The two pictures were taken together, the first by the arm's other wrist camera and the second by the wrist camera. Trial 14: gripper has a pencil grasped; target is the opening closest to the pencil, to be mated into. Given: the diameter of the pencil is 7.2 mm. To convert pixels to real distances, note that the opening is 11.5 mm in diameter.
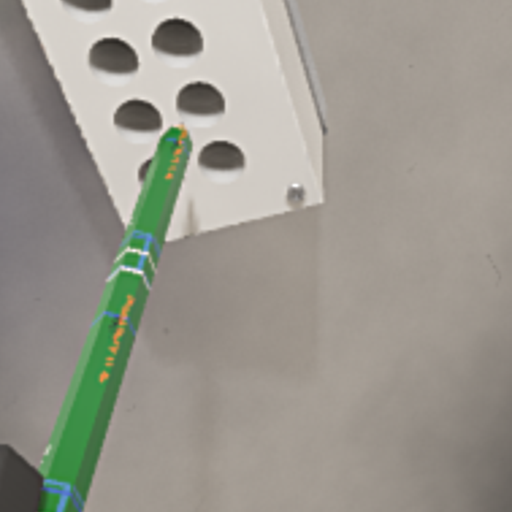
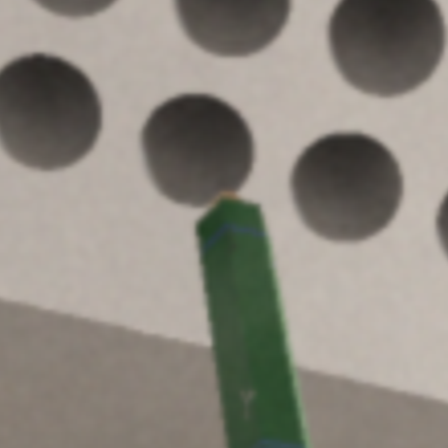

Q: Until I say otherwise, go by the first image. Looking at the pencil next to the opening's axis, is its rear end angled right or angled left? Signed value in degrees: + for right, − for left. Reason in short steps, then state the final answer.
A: Leading end at (182, 124)
50 mm back along its center line: (144, 238)
If it were straight, that would be at (157, 254)
The difference has a component of 15.4 px left
At about 5.55 px/mm, that's 15.4 / 5.55 = 2.8 mm
Its rear end leans asin(2.8 / 50) = 3° that way, so its leading end points right
Final answer: -3
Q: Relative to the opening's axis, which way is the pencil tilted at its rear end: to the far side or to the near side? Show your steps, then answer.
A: If it were straight, the pencil would be seen about 28° from end-on
It's seen about 25° from end-on
Its rear end leans 28 - 25 = 3° to the near side, so its leading end points to the far side
Final answer: Near side
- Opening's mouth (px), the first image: (200, 105)
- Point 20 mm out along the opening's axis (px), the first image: (193, 148)
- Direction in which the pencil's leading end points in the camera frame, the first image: [0.08, -0.60, 0.80]
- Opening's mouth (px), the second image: (196, 151)
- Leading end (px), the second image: (226, 192)
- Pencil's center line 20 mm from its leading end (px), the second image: (242, 287)
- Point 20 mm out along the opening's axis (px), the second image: (193, 240)
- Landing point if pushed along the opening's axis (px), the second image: (227, 136)
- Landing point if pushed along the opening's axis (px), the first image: (187, 97)
